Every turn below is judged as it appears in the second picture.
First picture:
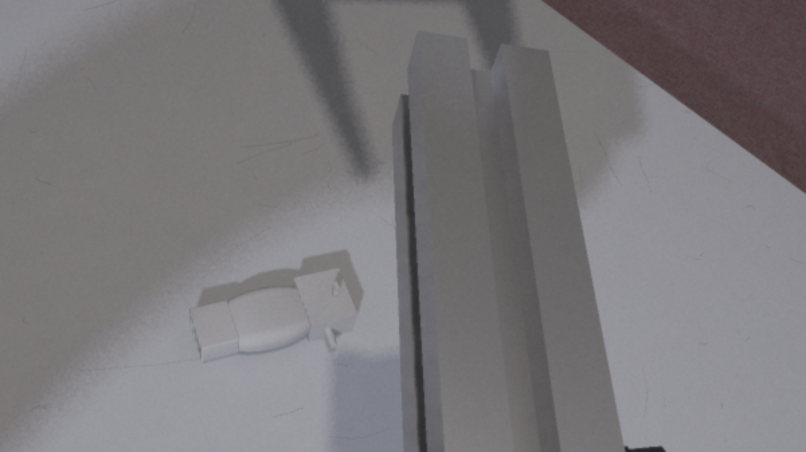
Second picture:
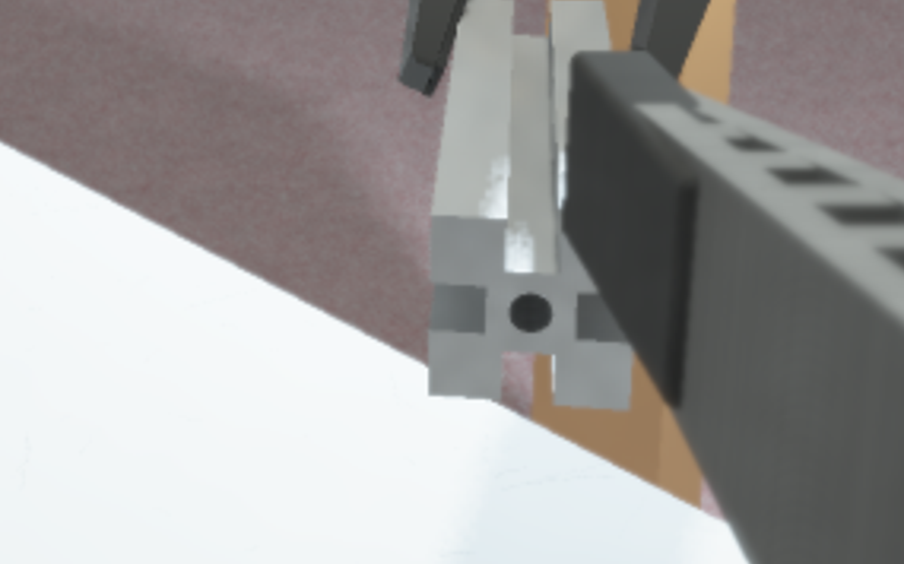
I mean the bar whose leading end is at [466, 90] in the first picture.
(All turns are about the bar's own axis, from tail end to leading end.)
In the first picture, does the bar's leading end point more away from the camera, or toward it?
away

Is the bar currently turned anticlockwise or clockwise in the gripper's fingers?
anticlockwise
